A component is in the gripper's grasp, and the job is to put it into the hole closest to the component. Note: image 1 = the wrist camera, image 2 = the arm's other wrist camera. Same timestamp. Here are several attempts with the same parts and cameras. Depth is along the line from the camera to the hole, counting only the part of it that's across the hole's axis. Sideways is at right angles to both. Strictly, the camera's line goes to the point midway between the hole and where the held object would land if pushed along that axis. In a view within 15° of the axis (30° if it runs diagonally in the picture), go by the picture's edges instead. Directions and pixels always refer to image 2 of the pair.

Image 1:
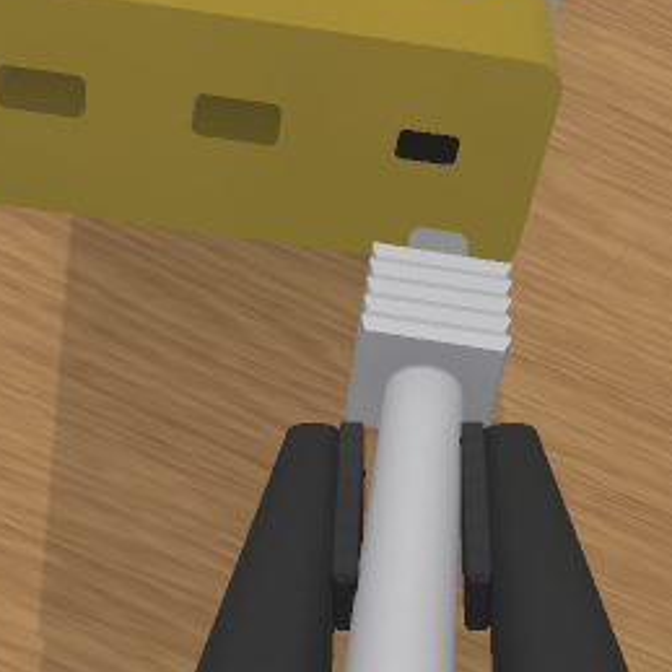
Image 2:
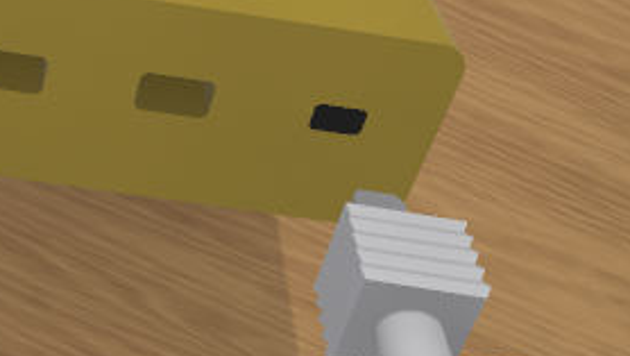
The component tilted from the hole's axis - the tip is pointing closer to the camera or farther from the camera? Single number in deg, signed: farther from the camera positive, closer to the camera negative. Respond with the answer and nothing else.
2
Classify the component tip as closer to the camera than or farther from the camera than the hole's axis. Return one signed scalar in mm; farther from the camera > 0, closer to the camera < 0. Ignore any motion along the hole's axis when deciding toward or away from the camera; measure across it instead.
1.2
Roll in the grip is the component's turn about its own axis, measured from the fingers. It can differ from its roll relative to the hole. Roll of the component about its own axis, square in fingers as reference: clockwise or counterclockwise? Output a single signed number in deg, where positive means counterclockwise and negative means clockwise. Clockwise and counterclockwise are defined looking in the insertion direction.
-8
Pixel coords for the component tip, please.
[373, 200]
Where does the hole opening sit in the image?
[338, 119]
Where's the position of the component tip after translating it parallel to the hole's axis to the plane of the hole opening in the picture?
[346, 123]

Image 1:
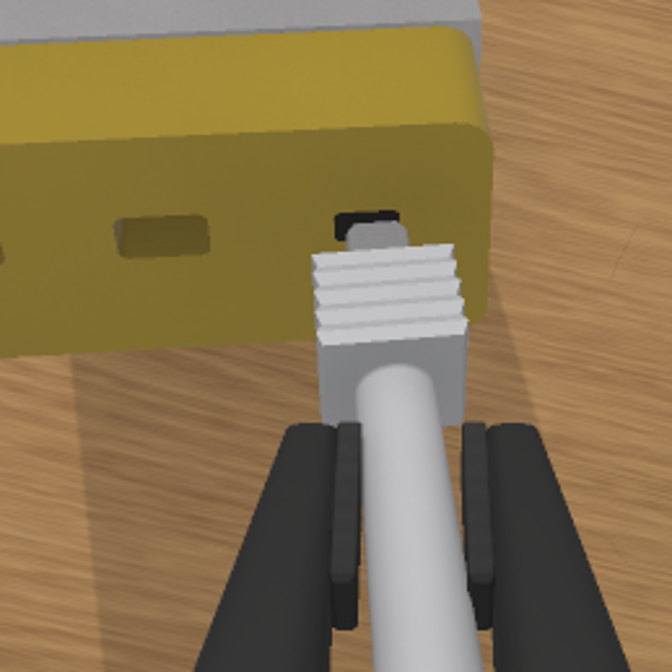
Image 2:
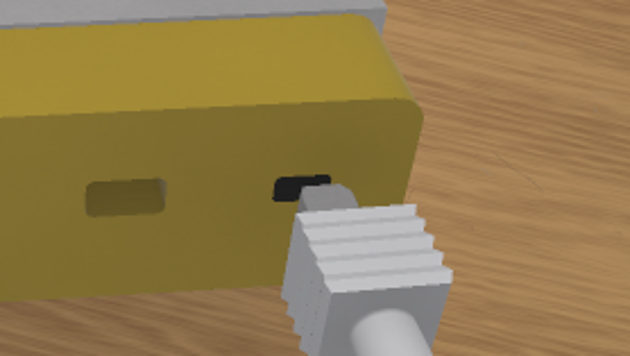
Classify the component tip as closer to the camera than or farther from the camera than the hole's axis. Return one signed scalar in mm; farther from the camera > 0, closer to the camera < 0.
-3.0
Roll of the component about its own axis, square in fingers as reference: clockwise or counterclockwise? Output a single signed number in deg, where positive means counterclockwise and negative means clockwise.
0
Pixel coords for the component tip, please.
[320, 193]
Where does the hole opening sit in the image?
[301, 188]
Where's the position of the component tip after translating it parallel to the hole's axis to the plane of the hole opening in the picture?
[311, 170]

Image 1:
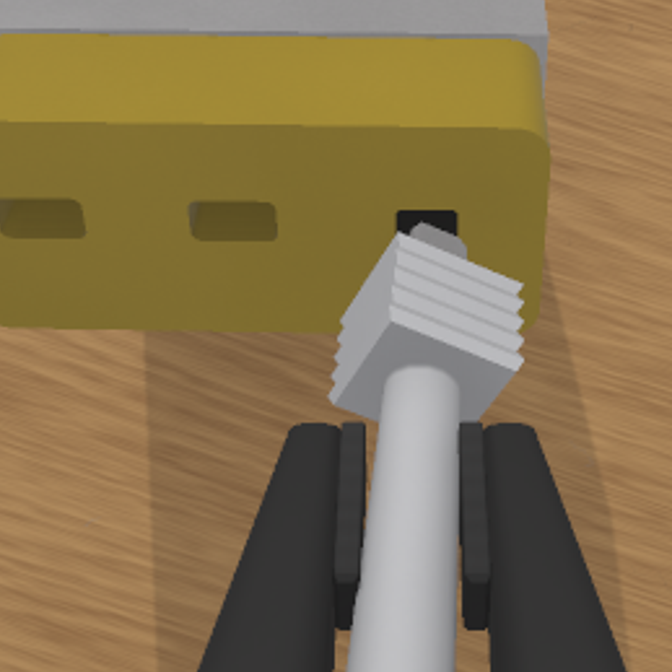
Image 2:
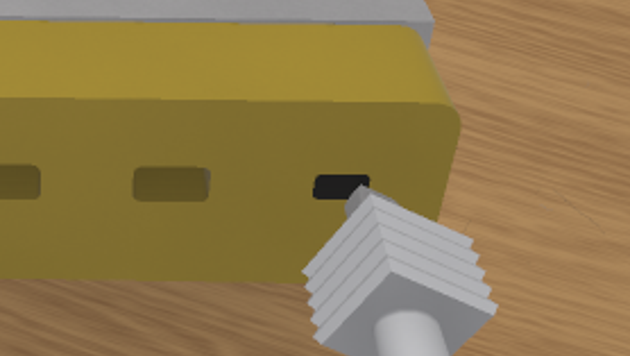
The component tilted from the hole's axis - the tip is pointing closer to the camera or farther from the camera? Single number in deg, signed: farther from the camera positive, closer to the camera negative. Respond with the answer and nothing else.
1
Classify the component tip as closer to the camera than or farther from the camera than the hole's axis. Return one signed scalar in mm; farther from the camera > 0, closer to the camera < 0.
-6.1
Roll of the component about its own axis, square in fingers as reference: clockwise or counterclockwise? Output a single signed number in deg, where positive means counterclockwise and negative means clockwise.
-26
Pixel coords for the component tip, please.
[371, 199]
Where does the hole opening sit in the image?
[341, 187]
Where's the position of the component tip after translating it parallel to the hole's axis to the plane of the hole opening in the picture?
[355, 152]

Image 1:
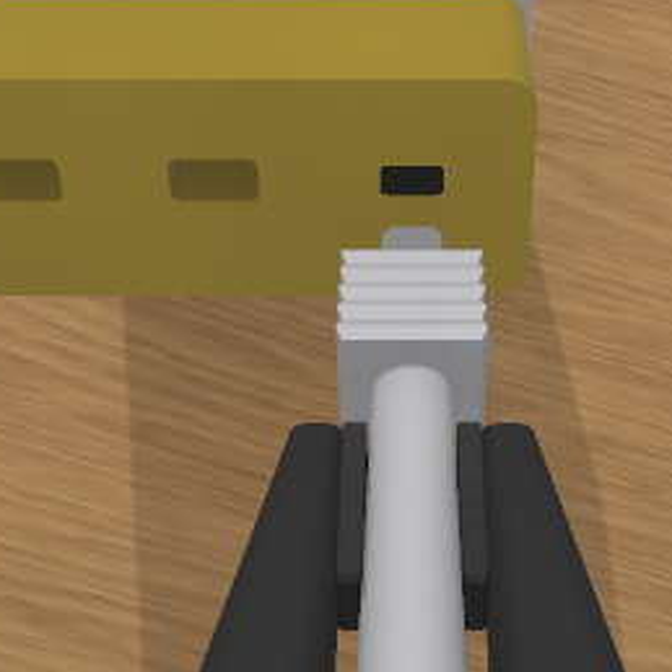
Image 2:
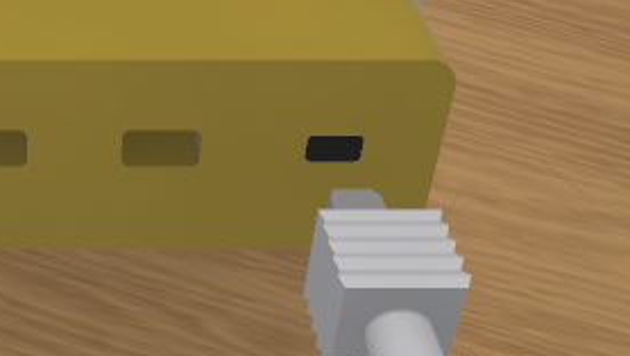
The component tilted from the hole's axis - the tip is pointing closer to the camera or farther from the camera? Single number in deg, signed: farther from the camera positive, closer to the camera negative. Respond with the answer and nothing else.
0
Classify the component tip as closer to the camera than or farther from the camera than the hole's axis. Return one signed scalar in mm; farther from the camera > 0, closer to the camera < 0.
0.0
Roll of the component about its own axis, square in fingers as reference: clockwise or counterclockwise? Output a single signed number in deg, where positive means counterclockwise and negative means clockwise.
0
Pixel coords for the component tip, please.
[350, 197]
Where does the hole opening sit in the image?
[334, 148]
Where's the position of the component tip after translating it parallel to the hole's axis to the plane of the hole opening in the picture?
[334, 148]

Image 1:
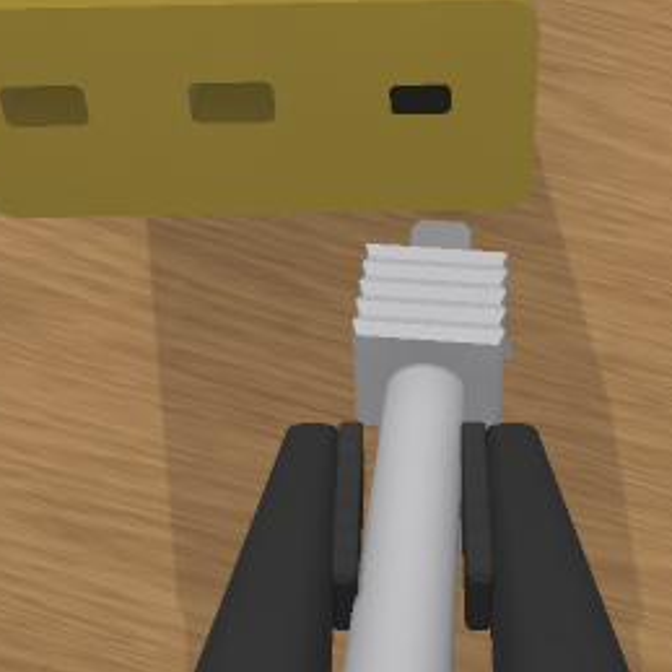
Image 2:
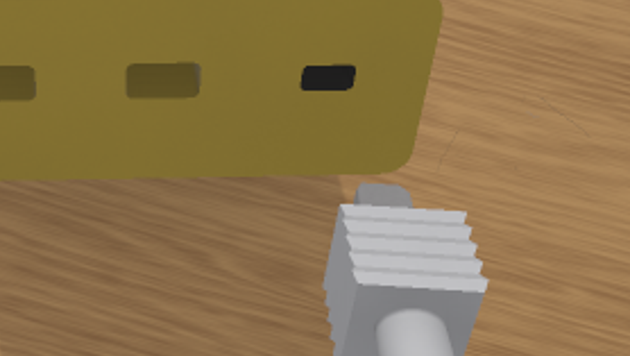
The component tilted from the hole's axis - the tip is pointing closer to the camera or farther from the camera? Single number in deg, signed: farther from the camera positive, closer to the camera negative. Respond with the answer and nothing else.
2
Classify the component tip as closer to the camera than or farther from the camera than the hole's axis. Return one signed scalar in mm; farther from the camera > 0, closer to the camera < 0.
3.1
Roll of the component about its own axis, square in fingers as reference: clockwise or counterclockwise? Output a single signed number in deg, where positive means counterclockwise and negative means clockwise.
0
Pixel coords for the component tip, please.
[378, 192]
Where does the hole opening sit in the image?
[328, 78]
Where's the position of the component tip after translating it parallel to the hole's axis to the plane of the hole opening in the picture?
[342, 88]
